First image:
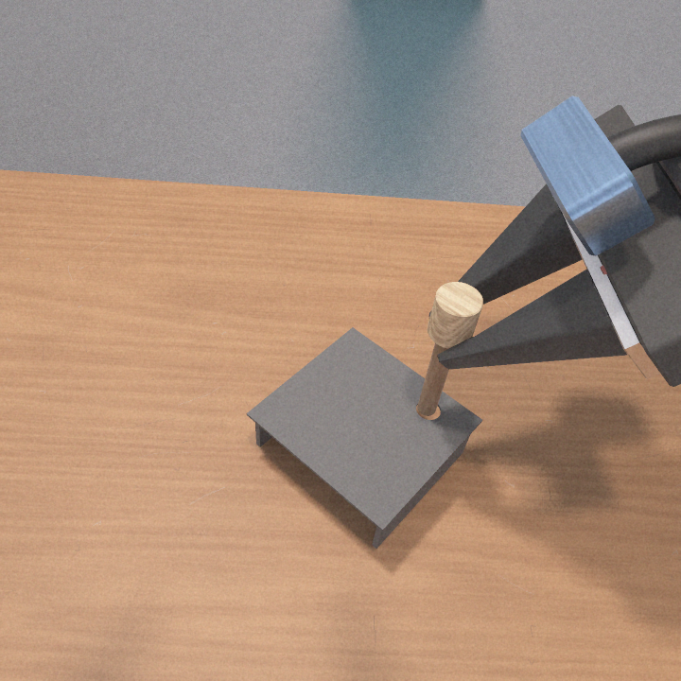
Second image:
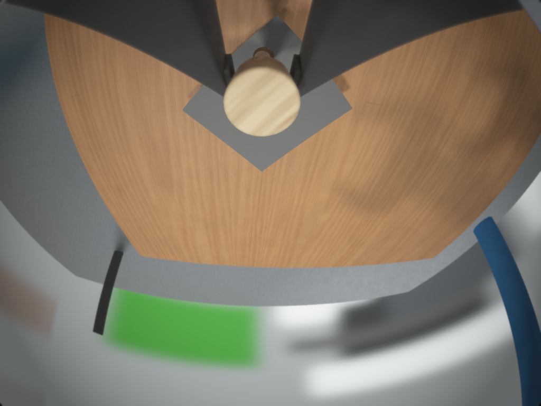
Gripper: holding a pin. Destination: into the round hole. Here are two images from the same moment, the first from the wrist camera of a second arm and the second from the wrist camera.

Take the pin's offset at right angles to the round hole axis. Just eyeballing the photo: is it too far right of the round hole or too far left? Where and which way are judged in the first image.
It's too far left.
